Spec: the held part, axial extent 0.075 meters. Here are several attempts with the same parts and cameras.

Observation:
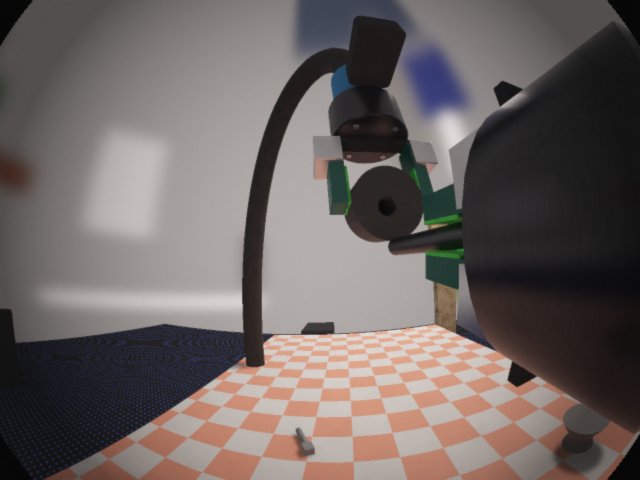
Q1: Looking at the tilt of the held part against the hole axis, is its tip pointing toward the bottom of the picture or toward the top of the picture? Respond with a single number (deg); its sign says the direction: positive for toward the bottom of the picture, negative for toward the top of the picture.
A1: 2
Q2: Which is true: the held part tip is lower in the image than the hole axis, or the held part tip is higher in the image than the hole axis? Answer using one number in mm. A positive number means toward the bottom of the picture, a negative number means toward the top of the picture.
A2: 28
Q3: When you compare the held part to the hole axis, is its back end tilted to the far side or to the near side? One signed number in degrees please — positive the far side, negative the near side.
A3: 6
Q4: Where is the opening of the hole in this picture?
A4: [387, 206]
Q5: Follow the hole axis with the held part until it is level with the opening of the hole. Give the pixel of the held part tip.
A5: [395, 246]
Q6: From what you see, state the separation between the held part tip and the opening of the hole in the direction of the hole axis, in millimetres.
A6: 1

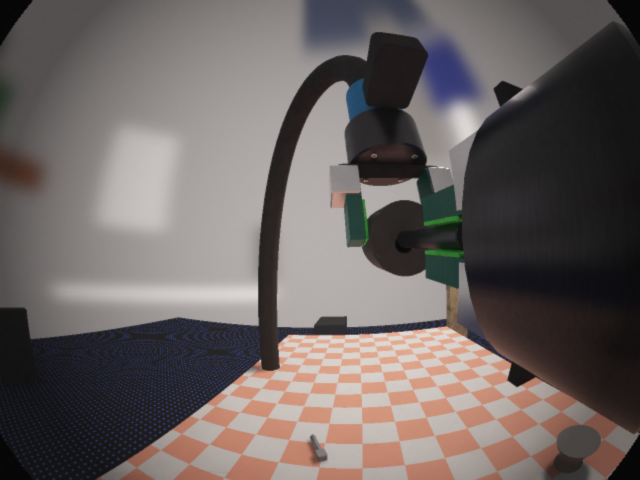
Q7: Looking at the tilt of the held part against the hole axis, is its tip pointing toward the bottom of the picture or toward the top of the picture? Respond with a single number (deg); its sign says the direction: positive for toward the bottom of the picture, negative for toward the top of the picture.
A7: 0
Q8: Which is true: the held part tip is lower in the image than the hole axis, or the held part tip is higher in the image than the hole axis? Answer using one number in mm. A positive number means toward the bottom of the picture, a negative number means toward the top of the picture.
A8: -3
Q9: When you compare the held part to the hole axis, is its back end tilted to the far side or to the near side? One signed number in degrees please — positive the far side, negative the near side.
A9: 0
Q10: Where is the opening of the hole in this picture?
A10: [404, 243]
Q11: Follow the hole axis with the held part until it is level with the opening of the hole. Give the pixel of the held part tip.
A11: [404, 239]
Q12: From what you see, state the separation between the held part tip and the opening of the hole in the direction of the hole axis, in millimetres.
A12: 0

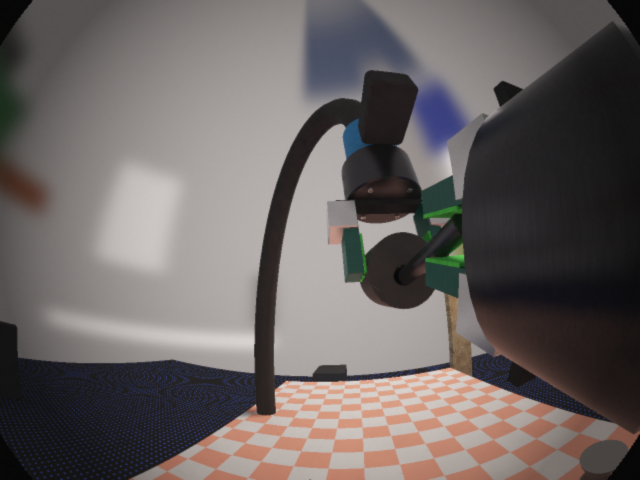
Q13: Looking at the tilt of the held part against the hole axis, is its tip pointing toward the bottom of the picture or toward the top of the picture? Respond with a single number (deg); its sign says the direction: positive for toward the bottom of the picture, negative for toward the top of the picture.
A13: 12
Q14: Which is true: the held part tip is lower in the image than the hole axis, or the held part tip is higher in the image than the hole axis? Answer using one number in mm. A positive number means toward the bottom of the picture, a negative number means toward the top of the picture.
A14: 1
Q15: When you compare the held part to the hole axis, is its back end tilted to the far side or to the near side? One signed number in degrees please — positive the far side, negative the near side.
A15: 2
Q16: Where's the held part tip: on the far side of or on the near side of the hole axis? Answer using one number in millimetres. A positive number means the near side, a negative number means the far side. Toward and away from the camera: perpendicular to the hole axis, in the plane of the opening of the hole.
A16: -1
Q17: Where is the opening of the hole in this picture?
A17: [403, 275]
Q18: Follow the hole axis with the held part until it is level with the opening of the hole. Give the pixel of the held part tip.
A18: [405, 276]
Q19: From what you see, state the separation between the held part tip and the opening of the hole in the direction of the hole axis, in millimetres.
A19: 1

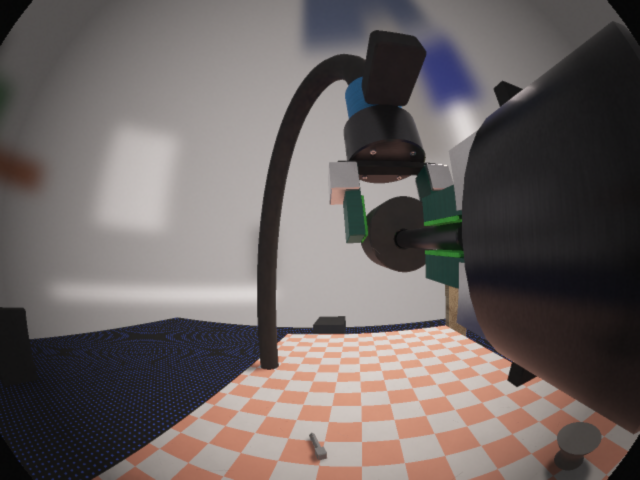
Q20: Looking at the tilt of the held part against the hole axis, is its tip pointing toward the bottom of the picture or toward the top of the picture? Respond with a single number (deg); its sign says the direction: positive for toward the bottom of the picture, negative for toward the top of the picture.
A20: 0
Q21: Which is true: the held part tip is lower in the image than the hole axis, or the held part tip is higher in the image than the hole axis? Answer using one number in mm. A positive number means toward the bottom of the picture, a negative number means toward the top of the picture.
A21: 0
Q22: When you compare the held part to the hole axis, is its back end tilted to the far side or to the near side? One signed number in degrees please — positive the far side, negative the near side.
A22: 0
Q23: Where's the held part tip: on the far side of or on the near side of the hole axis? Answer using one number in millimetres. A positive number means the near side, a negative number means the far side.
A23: 0
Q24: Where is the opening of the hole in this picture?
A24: [403, 239]
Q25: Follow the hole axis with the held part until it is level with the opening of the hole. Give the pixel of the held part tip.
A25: [403, 239]
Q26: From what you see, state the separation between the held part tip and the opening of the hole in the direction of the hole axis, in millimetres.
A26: 1

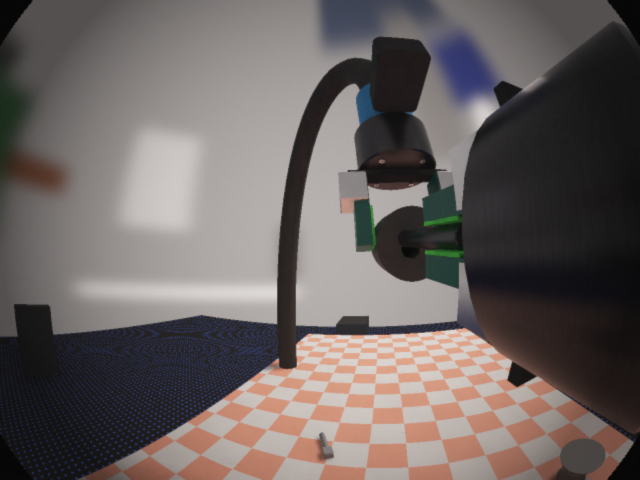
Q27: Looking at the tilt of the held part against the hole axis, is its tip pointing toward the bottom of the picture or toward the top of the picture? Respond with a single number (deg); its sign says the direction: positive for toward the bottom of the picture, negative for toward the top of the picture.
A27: 0
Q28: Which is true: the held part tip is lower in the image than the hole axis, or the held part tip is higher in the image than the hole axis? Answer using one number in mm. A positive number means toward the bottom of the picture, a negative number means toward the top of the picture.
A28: -7
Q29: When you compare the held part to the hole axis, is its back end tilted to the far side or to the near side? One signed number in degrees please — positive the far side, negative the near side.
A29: 5
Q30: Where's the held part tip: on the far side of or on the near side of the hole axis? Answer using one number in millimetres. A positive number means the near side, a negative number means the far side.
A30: 5
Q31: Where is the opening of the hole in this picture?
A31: [411, 249]
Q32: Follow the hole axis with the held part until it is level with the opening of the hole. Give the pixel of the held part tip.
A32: [405, 238]
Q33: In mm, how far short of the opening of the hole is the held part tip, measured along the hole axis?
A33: Unclear at this size: probably 0 to 11 mm. A closer look would settle it.

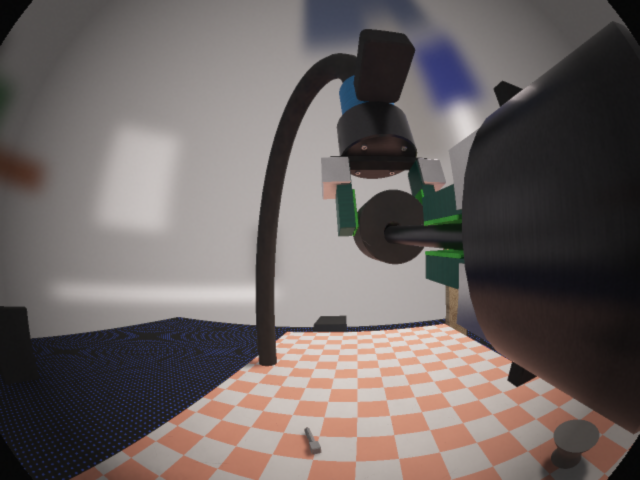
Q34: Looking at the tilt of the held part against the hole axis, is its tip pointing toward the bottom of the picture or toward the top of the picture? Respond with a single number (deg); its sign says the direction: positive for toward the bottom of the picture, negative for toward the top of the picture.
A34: -4
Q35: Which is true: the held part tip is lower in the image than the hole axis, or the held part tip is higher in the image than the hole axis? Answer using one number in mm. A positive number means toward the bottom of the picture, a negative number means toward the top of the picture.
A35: 2
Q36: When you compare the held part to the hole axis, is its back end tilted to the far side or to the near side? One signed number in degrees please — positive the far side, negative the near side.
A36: 11
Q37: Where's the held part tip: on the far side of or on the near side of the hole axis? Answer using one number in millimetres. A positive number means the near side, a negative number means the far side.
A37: 4
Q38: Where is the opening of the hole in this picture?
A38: [393, 231]
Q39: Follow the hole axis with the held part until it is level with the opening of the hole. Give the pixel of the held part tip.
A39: [388, 235]
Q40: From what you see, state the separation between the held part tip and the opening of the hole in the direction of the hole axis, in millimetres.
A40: 6

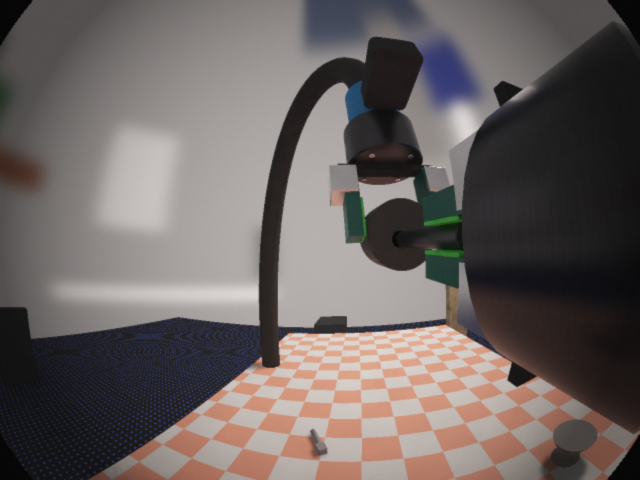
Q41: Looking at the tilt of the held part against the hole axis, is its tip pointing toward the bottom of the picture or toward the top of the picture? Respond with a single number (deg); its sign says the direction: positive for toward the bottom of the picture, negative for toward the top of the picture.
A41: 0
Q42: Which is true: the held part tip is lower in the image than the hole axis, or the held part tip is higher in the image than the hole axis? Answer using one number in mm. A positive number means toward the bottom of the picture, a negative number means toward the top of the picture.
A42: 0
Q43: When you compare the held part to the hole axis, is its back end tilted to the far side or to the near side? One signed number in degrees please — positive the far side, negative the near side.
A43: 0
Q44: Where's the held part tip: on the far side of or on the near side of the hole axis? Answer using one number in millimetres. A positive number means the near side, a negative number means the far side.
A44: 0
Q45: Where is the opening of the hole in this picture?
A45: [400, 239]
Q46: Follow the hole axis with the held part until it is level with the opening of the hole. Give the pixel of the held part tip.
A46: [400, 239]
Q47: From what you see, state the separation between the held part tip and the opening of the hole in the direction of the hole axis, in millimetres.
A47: 8

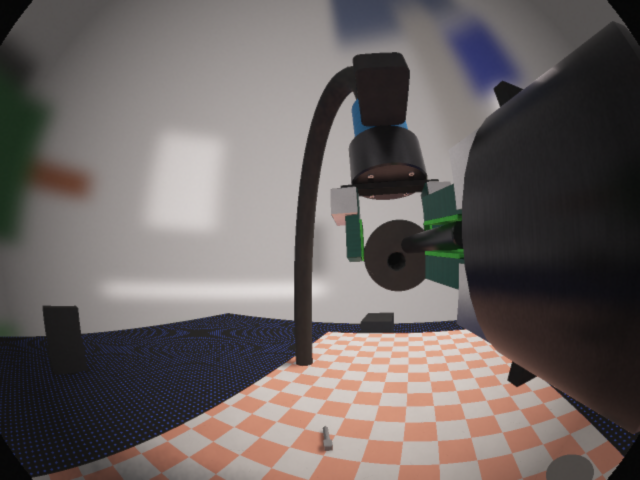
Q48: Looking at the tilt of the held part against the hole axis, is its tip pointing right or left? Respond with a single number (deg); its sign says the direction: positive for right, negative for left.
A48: -9
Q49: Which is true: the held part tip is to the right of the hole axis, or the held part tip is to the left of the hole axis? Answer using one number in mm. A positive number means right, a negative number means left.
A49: 7
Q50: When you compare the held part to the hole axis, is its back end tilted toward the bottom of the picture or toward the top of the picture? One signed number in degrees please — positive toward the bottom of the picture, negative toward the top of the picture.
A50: -5
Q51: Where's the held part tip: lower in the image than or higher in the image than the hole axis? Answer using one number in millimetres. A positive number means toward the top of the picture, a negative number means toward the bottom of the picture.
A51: 12
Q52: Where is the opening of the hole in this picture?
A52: [396, 261]
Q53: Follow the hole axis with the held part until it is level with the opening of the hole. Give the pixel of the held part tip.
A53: [406, 244]
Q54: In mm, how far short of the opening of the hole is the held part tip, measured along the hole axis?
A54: Unclear from nearly end-on: probably 2 to 21 mm. A look from the side would help.
